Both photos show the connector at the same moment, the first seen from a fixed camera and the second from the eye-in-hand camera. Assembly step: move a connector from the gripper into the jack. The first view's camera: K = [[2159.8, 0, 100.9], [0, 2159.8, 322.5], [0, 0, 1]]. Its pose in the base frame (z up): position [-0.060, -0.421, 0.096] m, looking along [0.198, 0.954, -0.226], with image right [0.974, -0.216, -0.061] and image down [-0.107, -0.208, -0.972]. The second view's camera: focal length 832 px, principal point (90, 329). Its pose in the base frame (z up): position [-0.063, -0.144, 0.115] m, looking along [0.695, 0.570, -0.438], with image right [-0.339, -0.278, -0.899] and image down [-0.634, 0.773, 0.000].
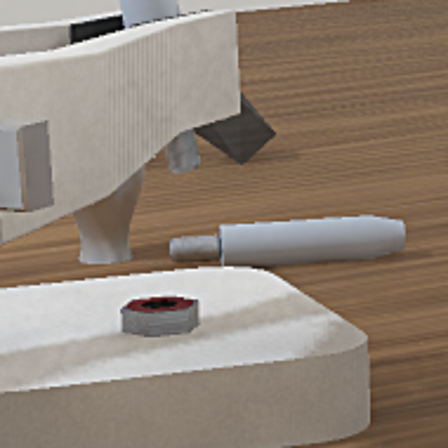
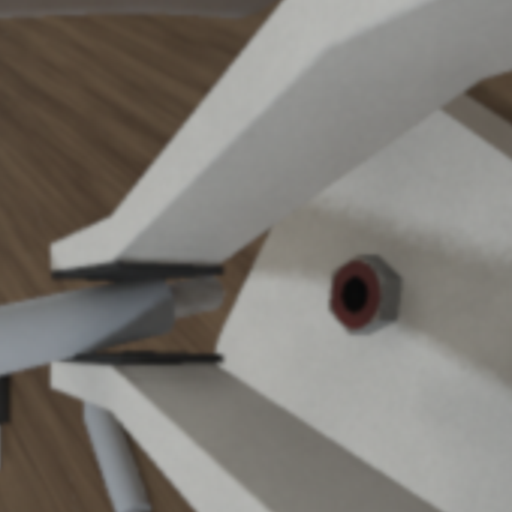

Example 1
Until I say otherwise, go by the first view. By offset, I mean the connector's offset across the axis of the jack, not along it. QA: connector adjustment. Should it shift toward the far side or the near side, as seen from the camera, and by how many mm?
Near side, 6.5 mm
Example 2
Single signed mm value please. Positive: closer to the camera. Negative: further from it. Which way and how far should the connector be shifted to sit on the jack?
6.5
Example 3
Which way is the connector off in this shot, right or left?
It's off to the right.
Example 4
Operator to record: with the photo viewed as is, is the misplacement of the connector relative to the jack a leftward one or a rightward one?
Rightward
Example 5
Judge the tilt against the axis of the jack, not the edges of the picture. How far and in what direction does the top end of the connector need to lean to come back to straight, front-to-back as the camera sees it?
7° toward the camera
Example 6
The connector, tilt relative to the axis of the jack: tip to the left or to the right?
right
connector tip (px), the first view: (186, 171)
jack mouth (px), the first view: (159, 304)
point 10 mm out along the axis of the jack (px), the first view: (156, 244)
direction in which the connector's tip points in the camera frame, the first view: [0.22, 0.97, 0.09]
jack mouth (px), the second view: (354, 294)
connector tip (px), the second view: (216, 291)
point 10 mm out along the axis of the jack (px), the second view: (305, 293)
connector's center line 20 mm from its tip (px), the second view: (107, 315)
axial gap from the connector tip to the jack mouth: 20.8 mm
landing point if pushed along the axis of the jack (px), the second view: (318, 293)
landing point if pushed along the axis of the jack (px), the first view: (192, 294)
